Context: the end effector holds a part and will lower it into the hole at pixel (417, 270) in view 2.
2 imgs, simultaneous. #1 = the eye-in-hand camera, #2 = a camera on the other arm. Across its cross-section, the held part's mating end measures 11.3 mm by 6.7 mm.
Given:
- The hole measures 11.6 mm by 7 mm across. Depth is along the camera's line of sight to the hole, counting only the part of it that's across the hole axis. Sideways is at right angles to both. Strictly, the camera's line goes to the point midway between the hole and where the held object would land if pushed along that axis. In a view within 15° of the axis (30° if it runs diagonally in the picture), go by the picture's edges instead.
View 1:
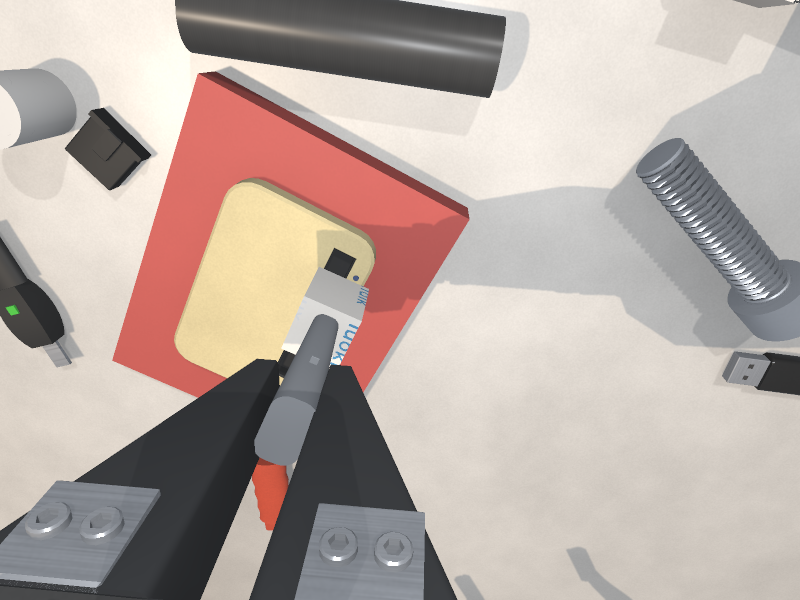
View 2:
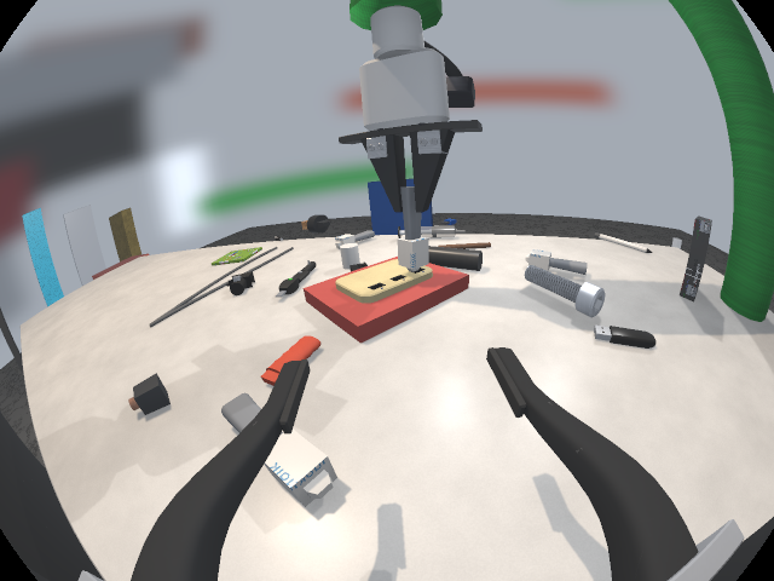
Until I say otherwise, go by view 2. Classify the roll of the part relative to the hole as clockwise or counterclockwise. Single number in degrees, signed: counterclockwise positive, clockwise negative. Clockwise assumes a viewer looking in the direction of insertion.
2.0

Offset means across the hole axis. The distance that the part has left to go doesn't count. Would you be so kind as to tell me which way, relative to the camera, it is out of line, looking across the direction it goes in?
Toward the camera

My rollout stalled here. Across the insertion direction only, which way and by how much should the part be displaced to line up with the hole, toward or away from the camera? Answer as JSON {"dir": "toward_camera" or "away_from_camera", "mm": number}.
{"dir": "away_from_camera", "mm": 8}

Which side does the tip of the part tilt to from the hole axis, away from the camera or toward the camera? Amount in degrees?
Toward, 1.2 degrees

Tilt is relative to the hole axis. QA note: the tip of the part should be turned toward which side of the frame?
Right

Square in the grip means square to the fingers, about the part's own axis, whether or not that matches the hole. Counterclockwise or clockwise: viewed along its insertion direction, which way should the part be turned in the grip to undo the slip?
It should be turned counterclockwise in the grip.

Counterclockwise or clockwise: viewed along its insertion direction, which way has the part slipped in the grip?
It has slipped clockwise in the grip.
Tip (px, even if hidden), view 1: (335, 295)
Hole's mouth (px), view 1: (337, 268)
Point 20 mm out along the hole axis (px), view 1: (325, 294)
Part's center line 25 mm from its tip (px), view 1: (322, 329)
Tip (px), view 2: (413, 270)
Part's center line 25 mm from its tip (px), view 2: (413, 242)
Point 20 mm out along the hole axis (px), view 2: (416, 248)
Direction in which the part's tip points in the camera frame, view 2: [0.05, 0.92, 0.39]
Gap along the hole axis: 3 mm
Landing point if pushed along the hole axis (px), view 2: (413, 273)
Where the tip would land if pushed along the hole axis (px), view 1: (337, 291)
